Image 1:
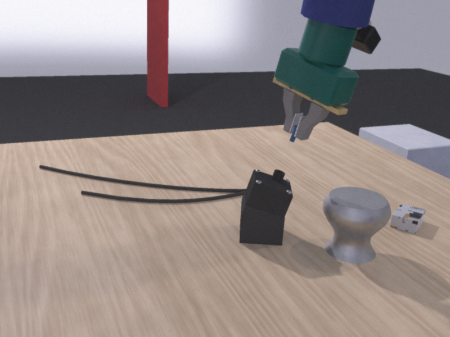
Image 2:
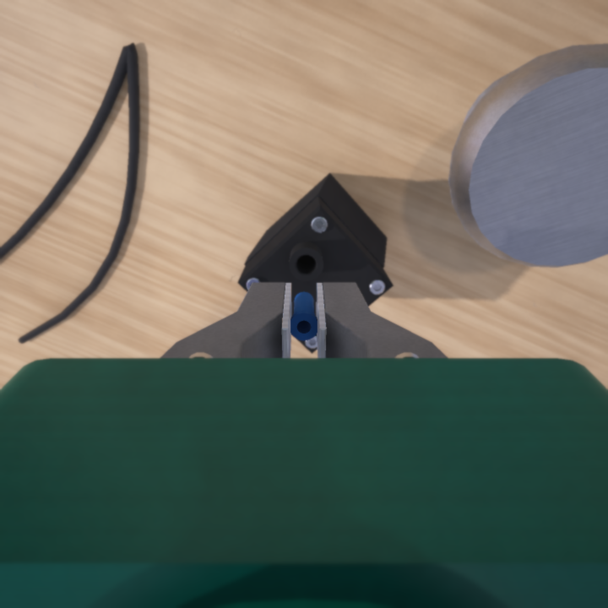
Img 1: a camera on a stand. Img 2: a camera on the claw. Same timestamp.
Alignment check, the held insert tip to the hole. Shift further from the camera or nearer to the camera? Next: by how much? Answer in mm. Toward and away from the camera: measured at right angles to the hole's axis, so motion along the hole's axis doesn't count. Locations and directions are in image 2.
0 mm

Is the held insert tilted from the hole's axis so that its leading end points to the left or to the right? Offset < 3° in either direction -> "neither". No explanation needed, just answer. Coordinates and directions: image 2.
neither

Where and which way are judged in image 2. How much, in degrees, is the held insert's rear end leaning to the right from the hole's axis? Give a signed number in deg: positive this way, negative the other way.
0
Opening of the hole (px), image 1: x=279, y=171
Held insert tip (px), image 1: x=291, y=141
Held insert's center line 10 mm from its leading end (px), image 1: x=294, y=133
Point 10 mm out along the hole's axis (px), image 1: x=282, y=164
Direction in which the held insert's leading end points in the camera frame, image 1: [-0.32, 0.88, 0.34]
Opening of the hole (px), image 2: x=306, y=264
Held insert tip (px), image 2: x=304, y=300
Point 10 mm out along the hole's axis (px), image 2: x=306, y=272
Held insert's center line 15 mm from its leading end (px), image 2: x=303, y=319
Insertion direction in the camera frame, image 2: [0.00, -0.36, 0.93]
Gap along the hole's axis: 42 mm
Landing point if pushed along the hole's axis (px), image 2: x=304, y=264
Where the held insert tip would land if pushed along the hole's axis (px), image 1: x=279, y=171
